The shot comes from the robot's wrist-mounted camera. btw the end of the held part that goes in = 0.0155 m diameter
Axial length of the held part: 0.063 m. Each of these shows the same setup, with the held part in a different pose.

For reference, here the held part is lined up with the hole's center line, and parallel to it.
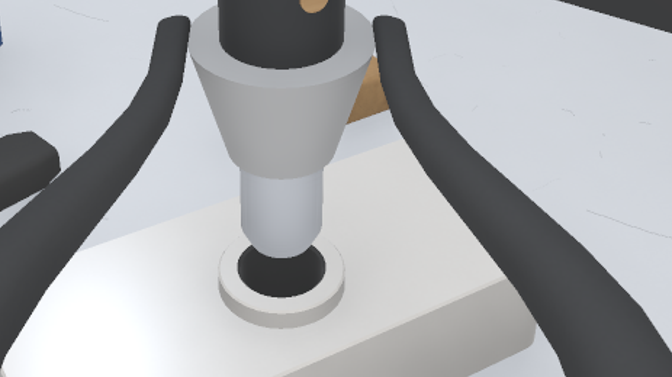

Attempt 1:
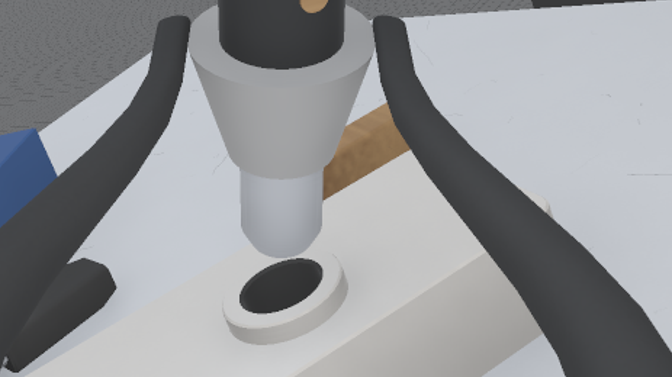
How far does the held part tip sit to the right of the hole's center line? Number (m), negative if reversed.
0.004
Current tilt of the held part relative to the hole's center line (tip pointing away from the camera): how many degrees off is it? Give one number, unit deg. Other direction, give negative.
15
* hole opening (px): (280, 285)
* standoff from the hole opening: 0.010 m

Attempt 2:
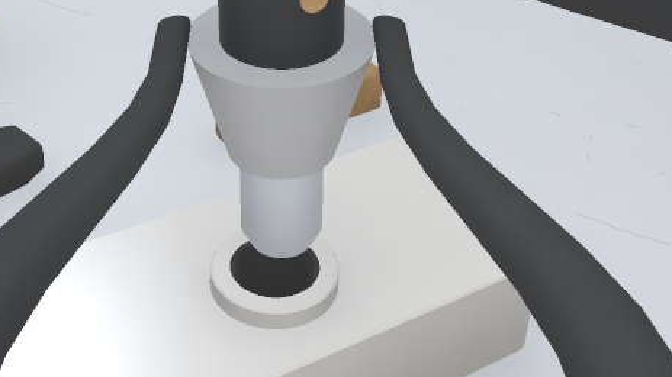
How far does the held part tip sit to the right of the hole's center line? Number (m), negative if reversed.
0.001
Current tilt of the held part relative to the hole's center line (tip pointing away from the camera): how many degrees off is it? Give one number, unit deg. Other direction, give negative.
0
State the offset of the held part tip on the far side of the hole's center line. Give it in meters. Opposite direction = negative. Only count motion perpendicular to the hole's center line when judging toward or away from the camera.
0.003
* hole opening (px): (274, 265)
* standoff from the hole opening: 0.005 m

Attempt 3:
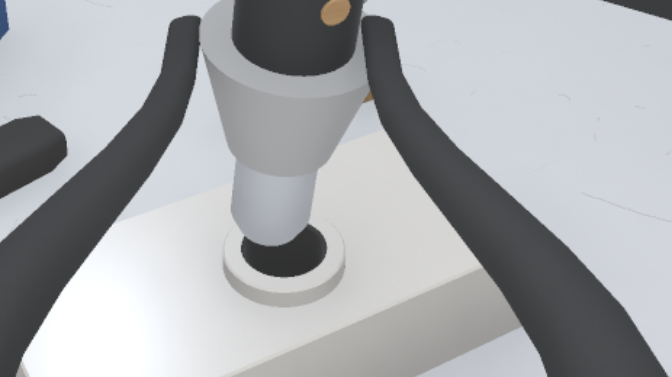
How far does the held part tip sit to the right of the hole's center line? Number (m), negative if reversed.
-0.003
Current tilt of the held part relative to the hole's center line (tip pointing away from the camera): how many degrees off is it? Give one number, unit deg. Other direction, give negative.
4
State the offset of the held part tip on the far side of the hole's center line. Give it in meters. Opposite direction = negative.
-0.003
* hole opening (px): (284, 246)
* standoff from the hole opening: 0.009 m

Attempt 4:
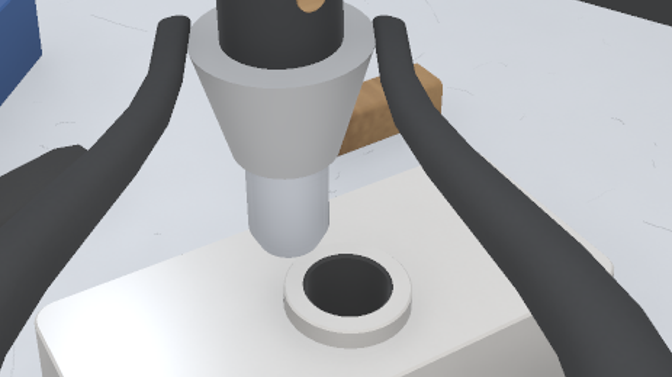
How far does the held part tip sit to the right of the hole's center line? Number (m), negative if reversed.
-0.011
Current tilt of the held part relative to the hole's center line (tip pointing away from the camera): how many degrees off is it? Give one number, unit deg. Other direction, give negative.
0
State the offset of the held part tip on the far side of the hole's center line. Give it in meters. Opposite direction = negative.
0.004
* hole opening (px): (347, 284)
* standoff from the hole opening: 0.008 m

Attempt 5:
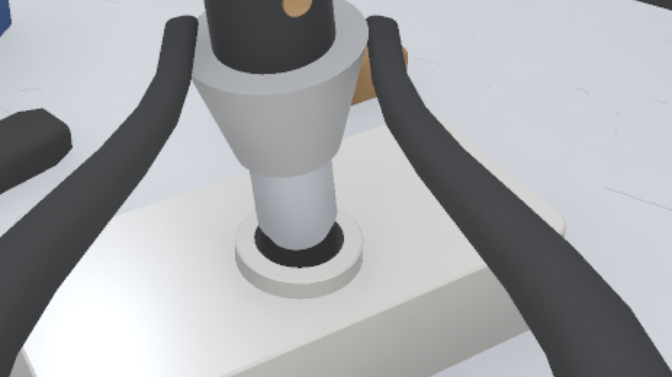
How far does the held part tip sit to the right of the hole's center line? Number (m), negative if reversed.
0.000
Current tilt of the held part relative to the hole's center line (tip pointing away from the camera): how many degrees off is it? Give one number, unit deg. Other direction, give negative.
3
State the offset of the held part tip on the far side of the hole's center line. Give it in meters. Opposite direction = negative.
0.002
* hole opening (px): (299, 237)
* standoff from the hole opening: 0.001 m

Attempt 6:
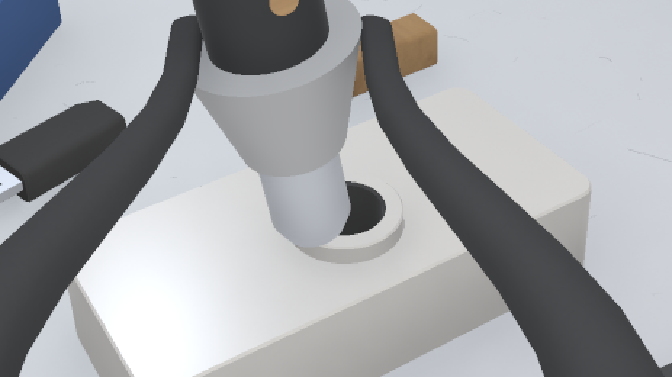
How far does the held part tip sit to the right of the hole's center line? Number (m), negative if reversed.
-0.006
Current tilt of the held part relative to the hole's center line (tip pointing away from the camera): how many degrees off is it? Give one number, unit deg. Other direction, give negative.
3
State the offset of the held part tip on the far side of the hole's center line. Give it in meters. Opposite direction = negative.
-0.015
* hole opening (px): (344, 207)
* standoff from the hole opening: 0.009 m

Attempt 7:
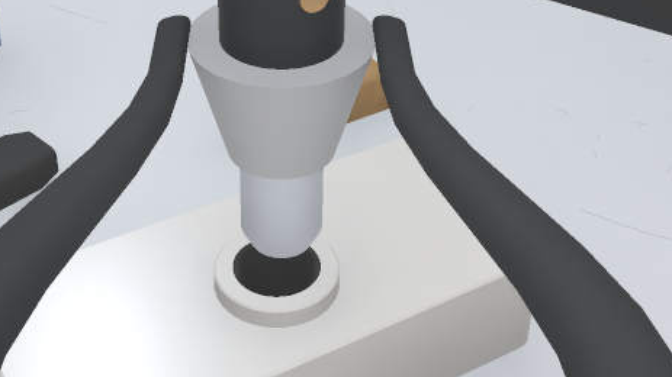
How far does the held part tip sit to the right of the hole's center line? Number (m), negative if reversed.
0.001
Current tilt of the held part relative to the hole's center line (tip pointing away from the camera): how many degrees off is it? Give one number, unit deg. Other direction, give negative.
0
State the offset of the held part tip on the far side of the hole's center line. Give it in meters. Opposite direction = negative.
-0.001
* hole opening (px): (276, 265)
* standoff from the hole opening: 0.008 m
